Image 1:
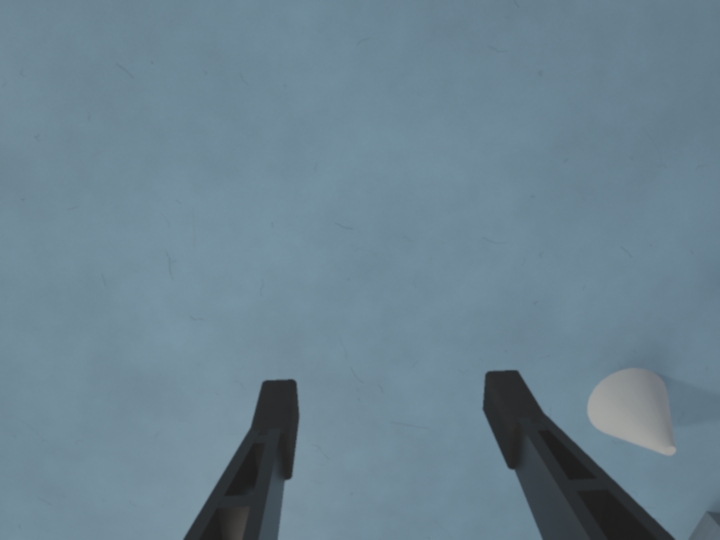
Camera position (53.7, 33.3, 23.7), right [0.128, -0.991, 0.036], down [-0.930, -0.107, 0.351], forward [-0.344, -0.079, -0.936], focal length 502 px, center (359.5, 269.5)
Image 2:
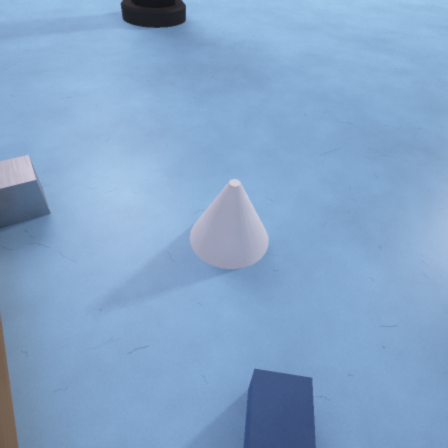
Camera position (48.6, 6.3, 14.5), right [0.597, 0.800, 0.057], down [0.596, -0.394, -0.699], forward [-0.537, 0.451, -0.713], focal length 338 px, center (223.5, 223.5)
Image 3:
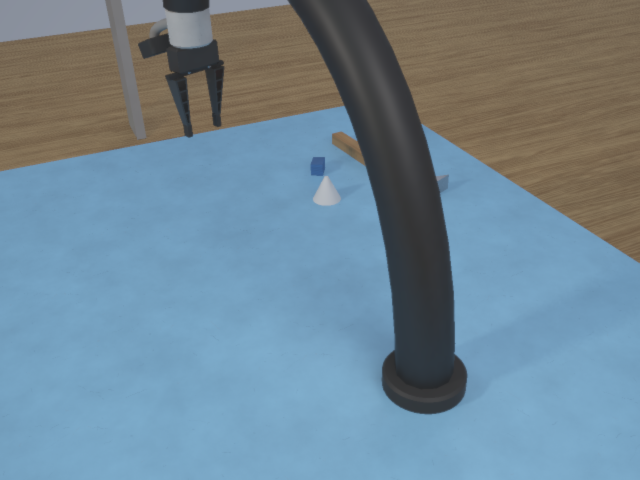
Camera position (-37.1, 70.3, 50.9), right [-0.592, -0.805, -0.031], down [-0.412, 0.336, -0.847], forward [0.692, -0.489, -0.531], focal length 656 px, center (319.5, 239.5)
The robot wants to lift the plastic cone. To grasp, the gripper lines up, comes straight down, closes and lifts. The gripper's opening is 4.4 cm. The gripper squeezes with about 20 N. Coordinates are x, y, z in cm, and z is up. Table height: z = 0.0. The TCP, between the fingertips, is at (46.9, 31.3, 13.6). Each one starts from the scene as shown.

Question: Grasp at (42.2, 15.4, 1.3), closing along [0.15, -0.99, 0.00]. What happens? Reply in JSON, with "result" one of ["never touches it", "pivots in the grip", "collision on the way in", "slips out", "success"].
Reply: {"result": "never touches it"}

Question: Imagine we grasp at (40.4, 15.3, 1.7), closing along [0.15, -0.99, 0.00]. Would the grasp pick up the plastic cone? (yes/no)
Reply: no

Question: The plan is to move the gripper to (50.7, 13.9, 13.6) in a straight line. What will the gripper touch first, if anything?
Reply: Nothing
